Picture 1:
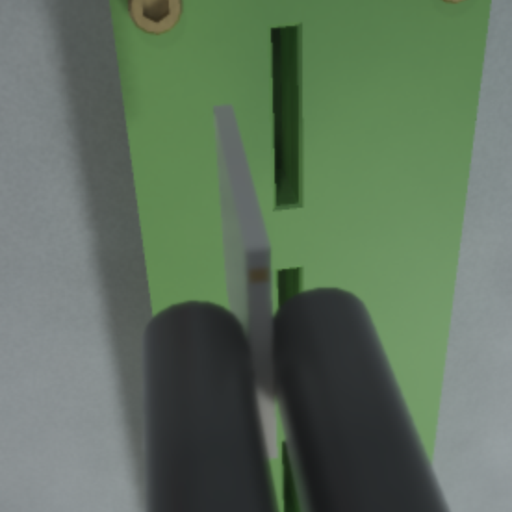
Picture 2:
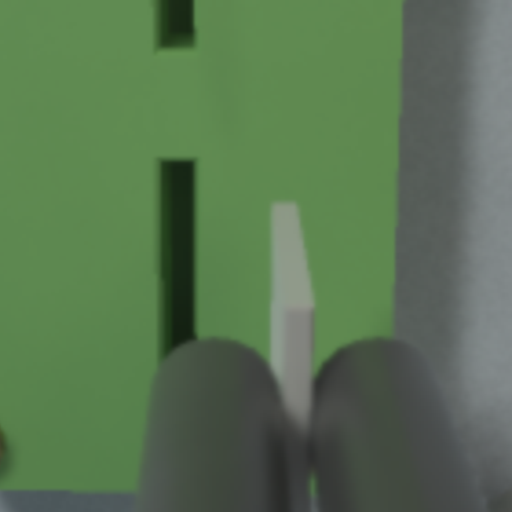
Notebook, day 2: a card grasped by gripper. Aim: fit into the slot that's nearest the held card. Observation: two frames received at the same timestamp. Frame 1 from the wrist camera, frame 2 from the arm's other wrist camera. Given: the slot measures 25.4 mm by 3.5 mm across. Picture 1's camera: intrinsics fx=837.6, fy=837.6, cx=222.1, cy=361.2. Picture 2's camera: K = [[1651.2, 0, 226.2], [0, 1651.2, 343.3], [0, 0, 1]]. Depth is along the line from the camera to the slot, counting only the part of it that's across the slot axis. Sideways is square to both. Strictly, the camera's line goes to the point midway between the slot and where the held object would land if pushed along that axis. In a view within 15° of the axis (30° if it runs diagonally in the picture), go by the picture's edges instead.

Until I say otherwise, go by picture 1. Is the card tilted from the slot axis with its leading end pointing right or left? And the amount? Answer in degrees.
right, 2 deg

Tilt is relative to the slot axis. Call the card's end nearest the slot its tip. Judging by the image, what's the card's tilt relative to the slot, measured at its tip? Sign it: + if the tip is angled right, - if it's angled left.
2°

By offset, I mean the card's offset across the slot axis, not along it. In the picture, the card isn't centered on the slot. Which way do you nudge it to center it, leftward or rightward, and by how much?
Rightward, 10.6 mm

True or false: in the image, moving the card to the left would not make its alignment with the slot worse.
False

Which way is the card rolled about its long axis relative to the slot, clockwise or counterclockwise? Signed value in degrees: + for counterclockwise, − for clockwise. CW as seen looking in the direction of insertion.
0
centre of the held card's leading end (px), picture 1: (228, 202)
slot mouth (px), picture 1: (286, 123)
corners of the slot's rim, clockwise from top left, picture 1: (271, 29), (298, 26), (299, 204), (276, 207)
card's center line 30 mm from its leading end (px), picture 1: (260, 351)
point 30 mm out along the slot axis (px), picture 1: (339, 226)
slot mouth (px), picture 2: (178, 285)
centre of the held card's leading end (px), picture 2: (282, 331)
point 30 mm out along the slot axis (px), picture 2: (153, 383)
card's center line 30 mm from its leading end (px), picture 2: (296, 456)
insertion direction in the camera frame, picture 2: [0.04, -0.31, 0.95]
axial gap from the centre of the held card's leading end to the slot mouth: 18.8 mm
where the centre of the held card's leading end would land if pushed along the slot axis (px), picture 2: (284, 275)
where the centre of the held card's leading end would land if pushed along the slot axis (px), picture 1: (209, 140)

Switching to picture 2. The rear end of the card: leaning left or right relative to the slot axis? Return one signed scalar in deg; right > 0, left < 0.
2

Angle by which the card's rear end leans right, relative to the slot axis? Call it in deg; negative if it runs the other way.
2
